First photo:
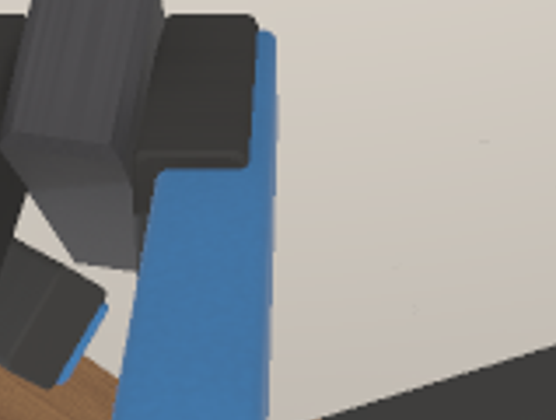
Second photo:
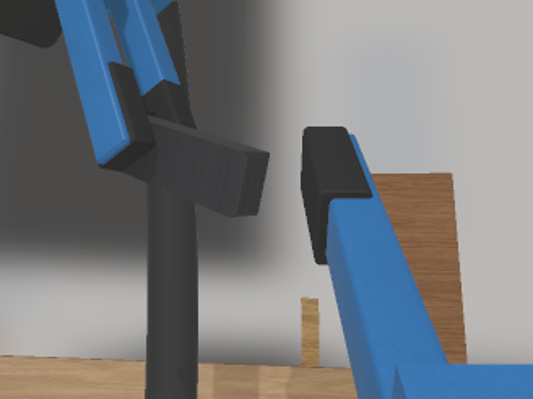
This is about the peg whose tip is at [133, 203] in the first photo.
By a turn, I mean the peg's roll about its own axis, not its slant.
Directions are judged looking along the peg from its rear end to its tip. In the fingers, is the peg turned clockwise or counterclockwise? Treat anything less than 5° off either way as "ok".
Clockwise
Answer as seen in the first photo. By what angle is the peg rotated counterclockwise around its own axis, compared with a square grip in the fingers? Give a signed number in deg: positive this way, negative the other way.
-8
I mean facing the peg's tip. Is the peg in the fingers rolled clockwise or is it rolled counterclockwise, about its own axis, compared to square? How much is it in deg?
Counterclockwise, 8°
